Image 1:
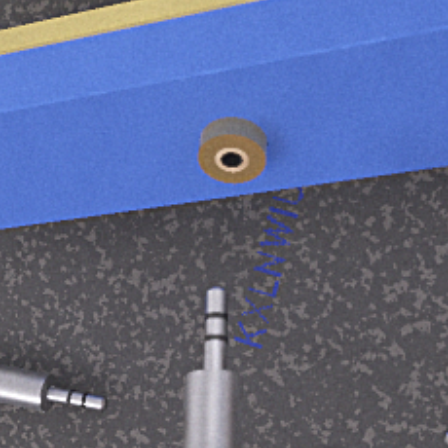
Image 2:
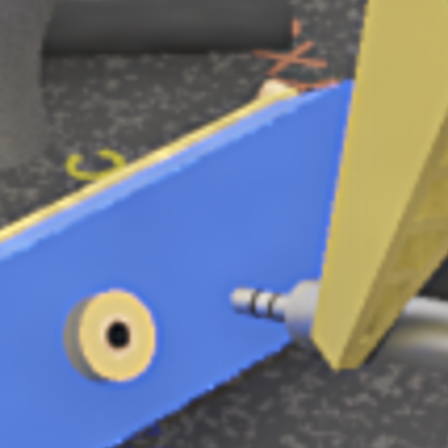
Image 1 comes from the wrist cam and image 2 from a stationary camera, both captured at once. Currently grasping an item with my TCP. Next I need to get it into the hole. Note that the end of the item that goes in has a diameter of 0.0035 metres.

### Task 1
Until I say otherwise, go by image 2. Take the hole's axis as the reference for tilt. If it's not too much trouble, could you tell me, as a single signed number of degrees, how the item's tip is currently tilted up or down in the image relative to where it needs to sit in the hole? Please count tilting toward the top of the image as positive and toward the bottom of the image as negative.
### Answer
+14°
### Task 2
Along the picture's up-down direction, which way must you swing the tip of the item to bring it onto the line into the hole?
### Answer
Downward
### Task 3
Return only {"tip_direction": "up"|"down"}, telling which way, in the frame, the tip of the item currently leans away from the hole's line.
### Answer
{"tip_direction": "up"}
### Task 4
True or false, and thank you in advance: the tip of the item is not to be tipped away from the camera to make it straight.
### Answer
False
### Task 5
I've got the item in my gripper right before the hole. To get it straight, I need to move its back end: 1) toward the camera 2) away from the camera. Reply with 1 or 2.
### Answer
1
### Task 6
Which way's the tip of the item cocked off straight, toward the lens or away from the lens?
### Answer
Toward
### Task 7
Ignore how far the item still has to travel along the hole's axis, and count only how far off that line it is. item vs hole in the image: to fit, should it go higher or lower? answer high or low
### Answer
low
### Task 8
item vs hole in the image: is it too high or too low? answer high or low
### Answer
high
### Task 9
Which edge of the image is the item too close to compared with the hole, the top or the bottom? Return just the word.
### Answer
top
